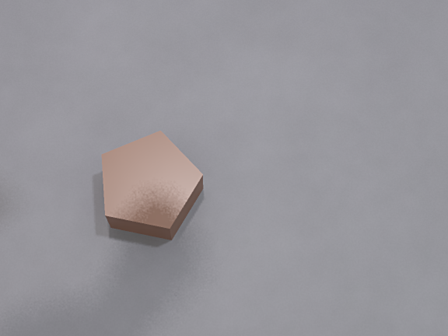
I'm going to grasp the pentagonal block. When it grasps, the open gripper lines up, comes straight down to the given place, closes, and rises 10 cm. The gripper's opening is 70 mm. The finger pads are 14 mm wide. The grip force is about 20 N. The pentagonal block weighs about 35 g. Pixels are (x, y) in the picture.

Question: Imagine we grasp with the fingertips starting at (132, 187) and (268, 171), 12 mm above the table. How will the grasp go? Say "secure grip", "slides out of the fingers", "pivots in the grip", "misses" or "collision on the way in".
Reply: collision on the way in
